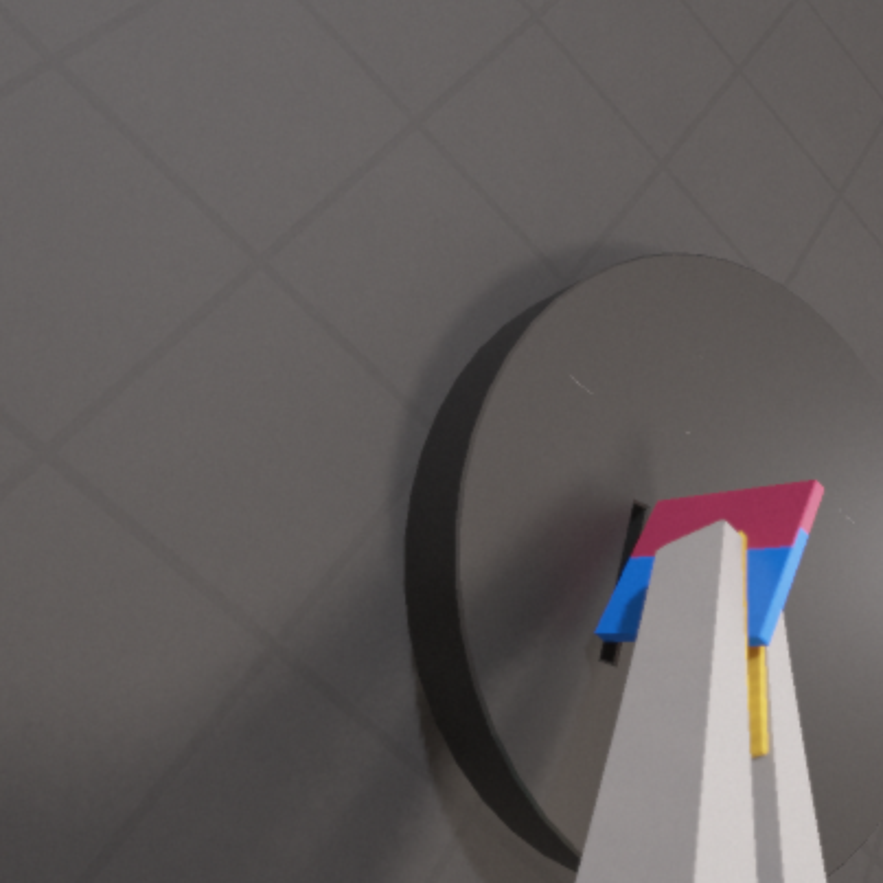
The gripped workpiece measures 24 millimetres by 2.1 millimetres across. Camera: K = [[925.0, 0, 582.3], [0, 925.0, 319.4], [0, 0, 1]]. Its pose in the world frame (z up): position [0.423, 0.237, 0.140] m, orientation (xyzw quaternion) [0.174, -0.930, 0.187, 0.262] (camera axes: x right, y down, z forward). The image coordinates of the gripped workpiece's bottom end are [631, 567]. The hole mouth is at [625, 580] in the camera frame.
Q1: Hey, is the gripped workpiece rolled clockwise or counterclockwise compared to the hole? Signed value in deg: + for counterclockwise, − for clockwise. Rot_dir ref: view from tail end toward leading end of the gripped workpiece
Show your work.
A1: Across its leading end, its midline runs from [598, 636] to [660, 504]
Matched to the hole, that would run from [615, 647] to [645, 494]
So it's rolled about 17° clockwise
So: -17
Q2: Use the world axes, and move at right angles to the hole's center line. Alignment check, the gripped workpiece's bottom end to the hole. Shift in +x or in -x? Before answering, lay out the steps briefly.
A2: Move down in the image ≈ 1.8 mm, along [-0.34, 0.94, 0.00]
Move away from the camera ≈ 0.7 mm, along [-0.94, -0.34, 0.00]
x: 1.8 × -0.34 + 0.7 × -0.94 = -1.3 mm
So: -x
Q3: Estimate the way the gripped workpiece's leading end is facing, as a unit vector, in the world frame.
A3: [0.08, 0.02, -1.00]
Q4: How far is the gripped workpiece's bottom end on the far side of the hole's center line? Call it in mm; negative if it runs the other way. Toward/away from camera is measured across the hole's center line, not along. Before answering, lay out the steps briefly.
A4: Leading end at [631, 567], hole at [625, 580]
Gap along the axis ≈ 2.5 mm
Pushed straight in, it lands at [621, 568]
Its miss has a component of 3.4 px towards the camera
Scale that way ≈ 5.16 px/mm
Offset = 3.4 / 5.16 = 0.7 mm
So: -0.7
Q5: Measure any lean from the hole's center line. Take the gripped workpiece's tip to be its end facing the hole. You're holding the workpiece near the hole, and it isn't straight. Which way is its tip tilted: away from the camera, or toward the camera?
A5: toward
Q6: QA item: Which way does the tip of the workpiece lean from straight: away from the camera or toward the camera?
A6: The tip leans 5° toward the camera.
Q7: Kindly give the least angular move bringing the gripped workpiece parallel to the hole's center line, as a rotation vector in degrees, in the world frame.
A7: [-1, 5, 0]
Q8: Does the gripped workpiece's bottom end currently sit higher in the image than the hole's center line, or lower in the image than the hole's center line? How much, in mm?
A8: 1.8 mm higher
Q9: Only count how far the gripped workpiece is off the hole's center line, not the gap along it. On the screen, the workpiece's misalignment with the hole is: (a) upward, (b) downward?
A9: (a) upward
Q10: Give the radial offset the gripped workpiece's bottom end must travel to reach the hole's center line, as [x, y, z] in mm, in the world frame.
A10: [-1.3, 1.5, 0.0]
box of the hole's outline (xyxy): [601, 502, 647, 663]
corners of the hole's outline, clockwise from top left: [635, 502], [647, 508], [615, 663], [601, 658]
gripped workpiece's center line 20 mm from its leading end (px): [726, 562]
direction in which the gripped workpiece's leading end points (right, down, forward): [-0.62, 0.24, 0.75]
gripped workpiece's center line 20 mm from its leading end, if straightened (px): [717, 561]
